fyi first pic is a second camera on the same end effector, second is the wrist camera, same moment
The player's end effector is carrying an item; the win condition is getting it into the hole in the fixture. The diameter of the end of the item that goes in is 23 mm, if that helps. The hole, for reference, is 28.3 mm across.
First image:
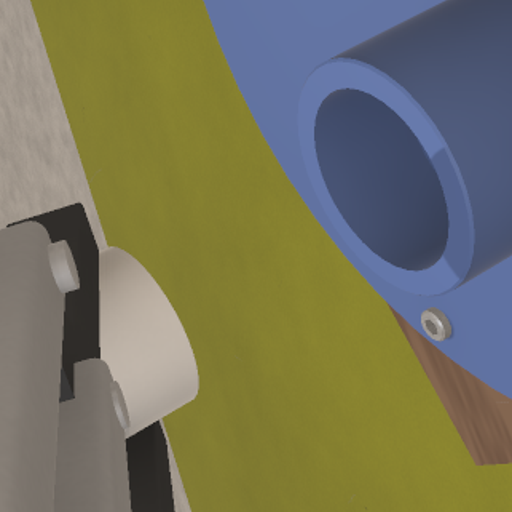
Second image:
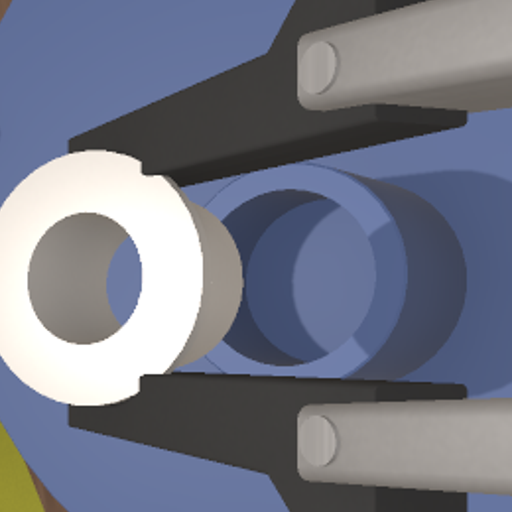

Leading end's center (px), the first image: (147, 324)
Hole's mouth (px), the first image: (377, 181)
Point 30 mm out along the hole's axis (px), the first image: (204, 276)
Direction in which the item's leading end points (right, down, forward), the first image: [0.84, -0.45, 0.30]
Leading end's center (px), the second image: (159, 283)
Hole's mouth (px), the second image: (282, 277)
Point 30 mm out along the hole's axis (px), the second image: (194, 270)
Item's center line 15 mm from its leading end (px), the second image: (100, 279)
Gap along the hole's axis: 40.0 mm
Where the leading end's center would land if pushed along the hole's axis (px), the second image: (283, 291)
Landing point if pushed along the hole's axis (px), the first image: (381, 195)

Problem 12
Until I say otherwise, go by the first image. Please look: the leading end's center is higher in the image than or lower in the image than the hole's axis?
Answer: Lower

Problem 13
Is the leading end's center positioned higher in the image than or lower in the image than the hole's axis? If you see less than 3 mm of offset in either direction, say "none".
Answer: none

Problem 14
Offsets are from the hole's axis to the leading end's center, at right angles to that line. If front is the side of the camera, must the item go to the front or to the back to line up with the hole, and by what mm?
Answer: To the front, 0.9 mm.

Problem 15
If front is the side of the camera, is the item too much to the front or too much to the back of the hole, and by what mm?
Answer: Too much to the back, 0.9 mm.

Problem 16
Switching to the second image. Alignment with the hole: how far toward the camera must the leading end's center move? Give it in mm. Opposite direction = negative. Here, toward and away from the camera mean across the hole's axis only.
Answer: -0.3
